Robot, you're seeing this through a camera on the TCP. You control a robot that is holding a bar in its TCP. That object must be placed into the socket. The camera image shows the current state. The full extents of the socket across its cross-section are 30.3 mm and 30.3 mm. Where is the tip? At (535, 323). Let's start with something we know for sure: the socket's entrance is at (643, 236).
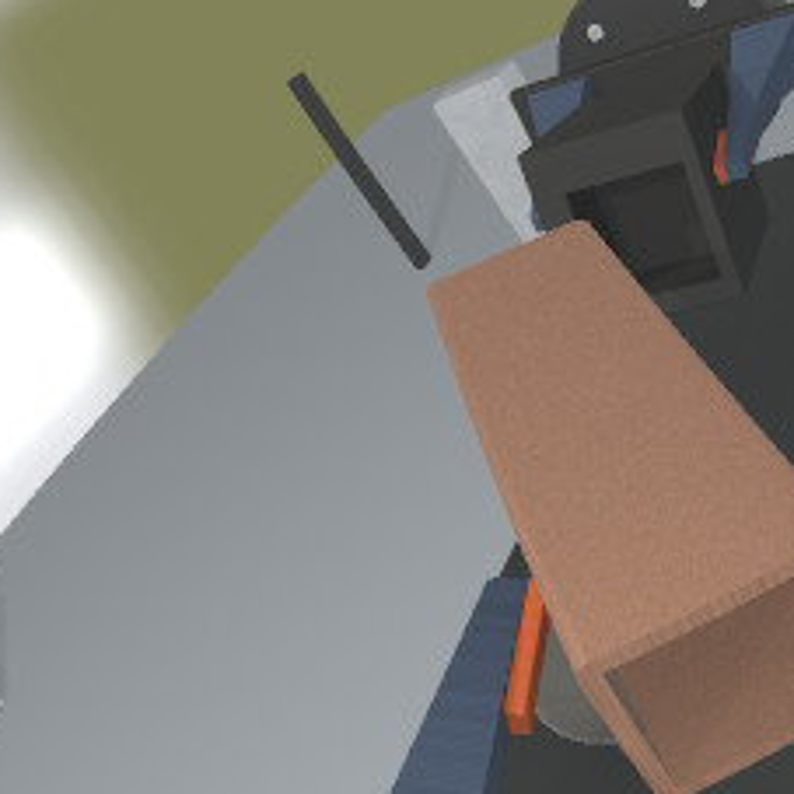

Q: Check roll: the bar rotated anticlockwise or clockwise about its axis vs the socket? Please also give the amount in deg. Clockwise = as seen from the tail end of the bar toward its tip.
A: 2° clockwise
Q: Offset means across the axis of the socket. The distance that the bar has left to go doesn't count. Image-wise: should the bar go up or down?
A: Down
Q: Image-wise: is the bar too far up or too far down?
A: Too far up
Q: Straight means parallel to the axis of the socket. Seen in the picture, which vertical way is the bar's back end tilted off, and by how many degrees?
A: Down, 2°
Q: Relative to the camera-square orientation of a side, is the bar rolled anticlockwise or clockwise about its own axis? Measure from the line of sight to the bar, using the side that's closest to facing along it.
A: clockwise
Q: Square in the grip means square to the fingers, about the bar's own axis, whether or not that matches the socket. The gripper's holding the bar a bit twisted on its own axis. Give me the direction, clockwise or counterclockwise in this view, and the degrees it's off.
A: Counterclockwise, 17°
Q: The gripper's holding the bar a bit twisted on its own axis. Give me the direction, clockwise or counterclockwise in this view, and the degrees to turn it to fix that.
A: Clockwise, 17°
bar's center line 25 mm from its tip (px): (577, 397)
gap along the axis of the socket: 68.8 mm
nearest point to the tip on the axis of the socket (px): (556, 375)
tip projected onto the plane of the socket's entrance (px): (629, 195)
